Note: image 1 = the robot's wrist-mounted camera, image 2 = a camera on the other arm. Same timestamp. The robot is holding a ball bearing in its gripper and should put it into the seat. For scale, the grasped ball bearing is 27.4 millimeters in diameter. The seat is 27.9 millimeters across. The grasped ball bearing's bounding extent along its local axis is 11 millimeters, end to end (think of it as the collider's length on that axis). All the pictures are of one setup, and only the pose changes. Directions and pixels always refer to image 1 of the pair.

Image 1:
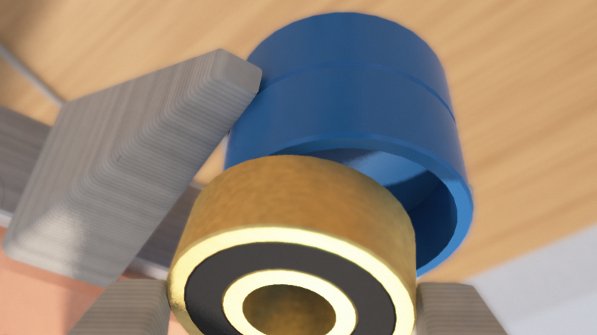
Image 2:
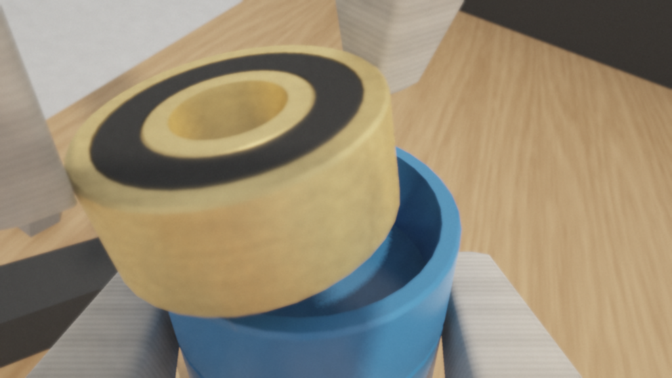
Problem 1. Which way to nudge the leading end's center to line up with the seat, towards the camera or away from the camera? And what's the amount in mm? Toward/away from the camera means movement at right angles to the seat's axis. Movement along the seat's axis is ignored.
Away, 0.4 mm
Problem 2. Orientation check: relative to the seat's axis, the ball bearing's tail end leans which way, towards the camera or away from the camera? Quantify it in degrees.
Towards, 7 degrees
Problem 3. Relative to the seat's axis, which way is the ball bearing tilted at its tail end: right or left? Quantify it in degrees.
Left, 6 degrees
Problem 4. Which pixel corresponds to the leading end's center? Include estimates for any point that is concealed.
(301,243)
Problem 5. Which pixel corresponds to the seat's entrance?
(344,227)
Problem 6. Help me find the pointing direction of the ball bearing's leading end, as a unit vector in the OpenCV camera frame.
[0.11, -0.69, 0.72]
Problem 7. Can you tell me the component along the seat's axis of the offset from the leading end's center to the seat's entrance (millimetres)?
2.8 mm

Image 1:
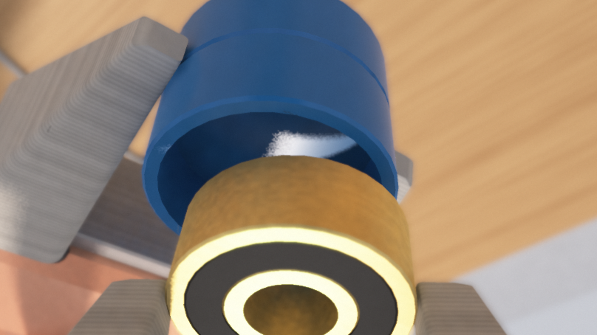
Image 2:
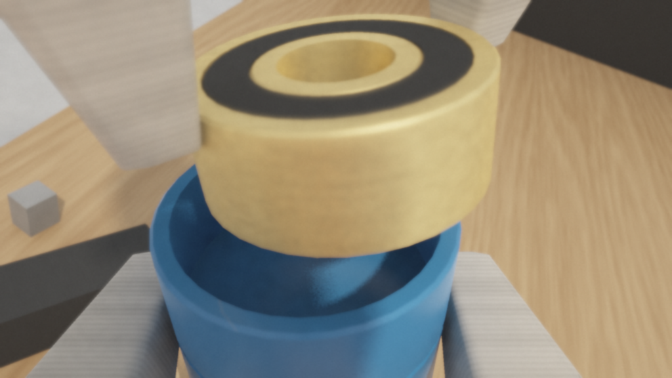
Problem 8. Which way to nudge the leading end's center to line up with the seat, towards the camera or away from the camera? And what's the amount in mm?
Towards, 1.9 mm
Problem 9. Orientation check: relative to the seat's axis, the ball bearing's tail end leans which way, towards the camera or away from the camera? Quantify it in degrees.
Towards, 7 degrees
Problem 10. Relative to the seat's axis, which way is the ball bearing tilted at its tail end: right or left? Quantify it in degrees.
Left, 2 degrees
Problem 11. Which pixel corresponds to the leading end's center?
(296,243)
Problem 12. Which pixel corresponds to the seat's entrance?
(270,196)
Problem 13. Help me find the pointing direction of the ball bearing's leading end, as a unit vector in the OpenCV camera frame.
[0.04, -0.69, 0.73]
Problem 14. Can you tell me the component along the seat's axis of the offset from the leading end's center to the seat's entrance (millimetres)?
5.6 mm
